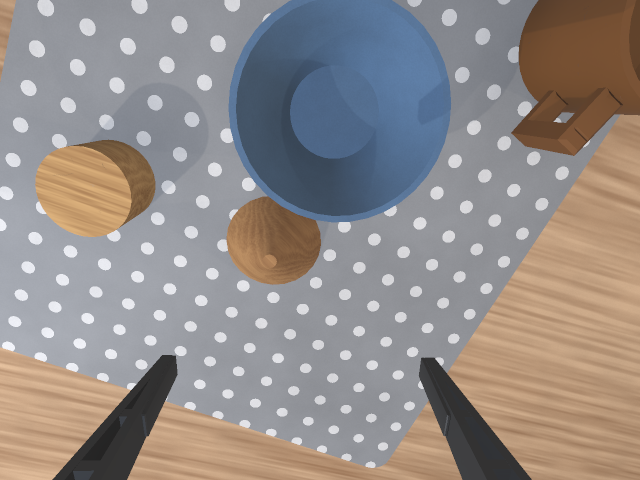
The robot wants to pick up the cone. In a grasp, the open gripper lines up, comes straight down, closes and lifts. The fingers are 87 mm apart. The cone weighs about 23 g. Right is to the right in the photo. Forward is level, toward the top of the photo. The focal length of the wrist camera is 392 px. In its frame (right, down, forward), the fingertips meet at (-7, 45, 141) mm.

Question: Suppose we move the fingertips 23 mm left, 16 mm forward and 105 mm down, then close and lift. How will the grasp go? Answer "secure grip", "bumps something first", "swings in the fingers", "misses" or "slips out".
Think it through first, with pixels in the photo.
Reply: Open fingertips: (189, 231) and (335, 234)
Their height above the table: 19 mm
Way in: clear.
The fingers overlap it by 9 mm from their tips.
They meet a corner or a slope.
That's too steep for friction to hold.
Answer: slips out
